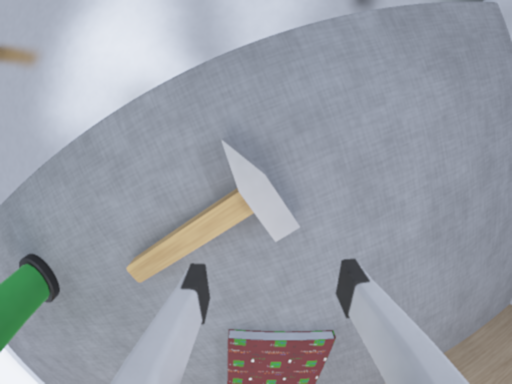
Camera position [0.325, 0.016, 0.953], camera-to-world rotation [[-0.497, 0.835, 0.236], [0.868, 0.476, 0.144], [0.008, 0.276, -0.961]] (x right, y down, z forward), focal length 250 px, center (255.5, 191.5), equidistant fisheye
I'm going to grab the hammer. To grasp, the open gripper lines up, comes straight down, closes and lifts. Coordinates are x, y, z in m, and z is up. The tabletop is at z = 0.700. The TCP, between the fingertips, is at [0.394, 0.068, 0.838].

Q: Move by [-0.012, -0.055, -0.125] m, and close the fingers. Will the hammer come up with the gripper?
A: No
